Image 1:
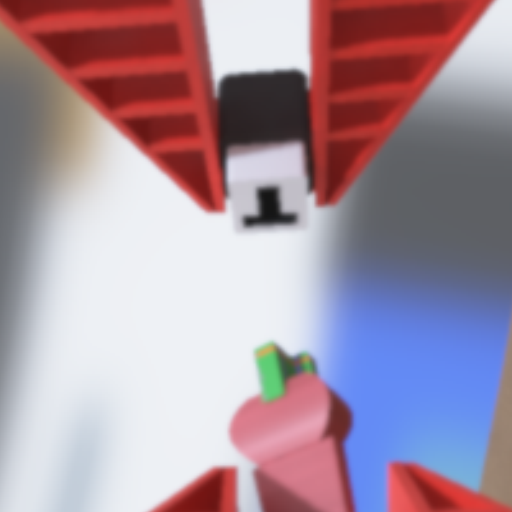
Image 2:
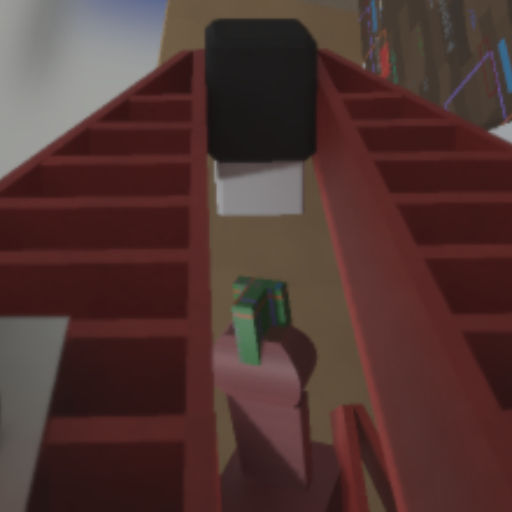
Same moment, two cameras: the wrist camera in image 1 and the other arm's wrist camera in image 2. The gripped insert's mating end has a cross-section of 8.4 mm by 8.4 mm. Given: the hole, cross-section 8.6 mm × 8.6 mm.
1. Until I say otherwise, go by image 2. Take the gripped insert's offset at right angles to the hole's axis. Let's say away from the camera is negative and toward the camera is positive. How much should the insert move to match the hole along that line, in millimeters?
+10.5 mm
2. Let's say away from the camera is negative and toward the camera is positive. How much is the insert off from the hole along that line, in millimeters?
-10.5 mm
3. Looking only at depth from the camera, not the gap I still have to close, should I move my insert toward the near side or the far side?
Toward the near side.
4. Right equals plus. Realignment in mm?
0.9 mm
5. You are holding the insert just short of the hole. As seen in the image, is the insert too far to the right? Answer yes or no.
No
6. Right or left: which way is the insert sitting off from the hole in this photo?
left
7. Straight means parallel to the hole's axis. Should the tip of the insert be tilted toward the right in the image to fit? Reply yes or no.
yes
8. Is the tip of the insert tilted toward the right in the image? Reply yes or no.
no
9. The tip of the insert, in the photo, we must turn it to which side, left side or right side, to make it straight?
right
